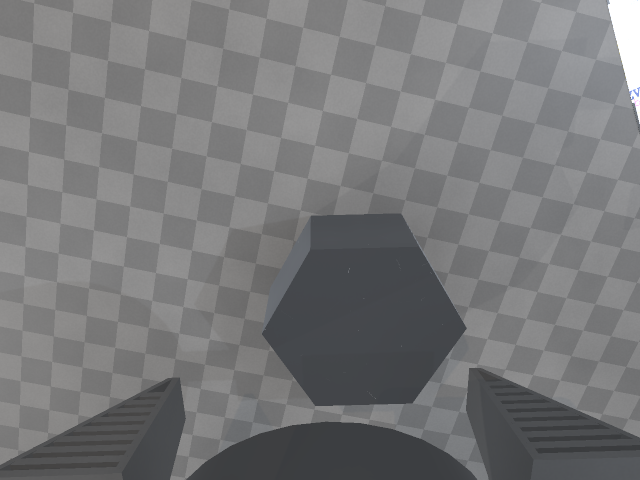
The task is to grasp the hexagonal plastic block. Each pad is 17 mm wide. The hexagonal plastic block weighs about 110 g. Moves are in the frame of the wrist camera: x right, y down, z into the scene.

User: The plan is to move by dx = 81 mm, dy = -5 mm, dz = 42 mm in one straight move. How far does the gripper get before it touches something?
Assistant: About 37 mm
